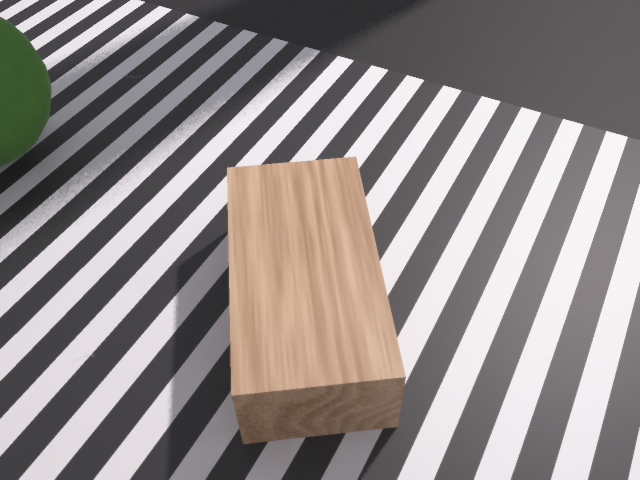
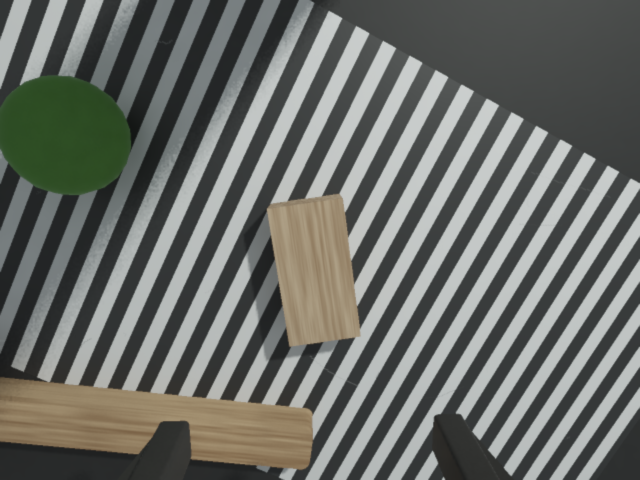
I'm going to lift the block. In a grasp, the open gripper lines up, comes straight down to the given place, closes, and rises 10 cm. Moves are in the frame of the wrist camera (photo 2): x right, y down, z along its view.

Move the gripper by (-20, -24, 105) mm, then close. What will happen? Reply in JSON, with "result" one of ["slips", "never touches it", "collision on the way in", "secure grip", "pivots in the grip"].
{"result": "collision on the way in"}

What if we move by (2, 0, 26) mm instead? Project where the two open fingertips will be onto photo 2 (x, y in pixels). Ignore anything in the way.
(219, 404) and (419, 399)

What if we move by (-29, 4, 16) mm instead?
(118, 428) and (332, 422)
